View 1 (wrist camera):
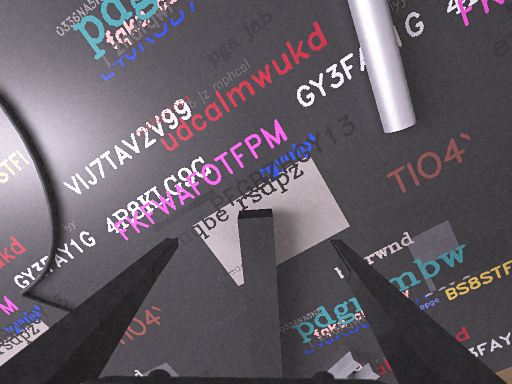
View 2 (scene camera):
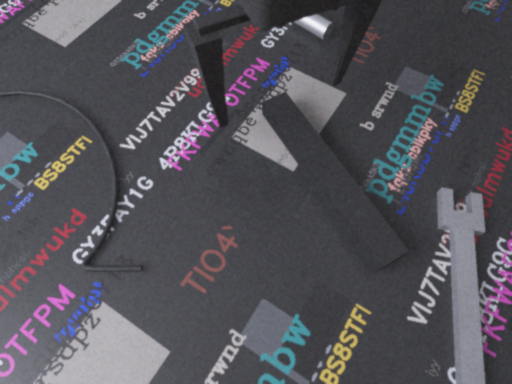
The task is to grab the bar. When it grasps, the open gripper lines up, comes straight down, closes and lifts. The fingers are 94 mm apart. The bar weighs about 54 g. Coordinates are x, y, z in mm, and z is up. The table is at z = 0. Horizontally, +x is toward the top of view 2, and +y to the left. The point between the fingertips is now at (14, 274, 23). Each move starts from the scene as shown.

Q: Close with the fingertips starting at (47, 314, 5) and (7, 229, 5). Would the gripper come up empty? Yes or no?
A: Yes

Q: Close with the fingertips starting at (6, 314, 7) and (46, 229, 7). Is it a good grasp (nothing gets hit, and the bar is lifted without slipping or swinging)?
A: Yes

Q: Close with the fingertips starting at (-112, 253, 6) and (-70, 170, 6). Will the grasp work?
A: Yes

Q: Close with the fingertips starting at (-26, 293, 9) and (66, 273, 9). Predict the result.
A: It slips out as the fingers close.

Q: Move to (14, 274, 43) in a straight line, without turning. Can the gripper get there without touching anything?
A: Yes.

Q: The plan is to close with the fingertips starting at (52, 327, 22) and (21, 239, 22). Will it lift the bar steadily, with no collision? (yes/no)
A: no

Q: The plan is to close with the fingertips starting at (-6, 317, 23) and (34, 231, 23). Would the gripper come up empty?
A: Yes

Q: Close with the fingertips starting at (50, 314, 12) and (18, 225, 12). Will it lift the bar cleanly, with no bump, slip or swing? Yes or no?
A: No

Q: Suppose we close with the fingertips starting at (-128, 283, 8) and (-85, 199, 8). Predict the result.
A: It's held firmly, and lifts cleanly.

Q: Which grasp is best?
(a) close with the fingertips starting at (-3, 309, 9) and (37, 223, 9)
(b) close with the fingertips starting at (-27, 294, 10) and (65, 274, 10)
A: (a)

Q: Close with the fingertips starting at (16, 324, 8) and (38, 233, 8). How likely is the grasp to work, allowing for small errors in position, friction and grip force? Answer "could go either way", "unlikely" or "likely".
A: could go either way

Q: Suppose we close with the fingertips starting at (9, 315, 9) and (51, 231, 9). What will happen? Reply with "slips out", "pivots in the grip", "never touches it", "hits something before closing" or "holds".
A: holds

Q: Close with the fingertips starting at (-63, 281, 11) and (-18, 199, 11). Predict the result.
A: It's held firmly, and lifts cleanly.
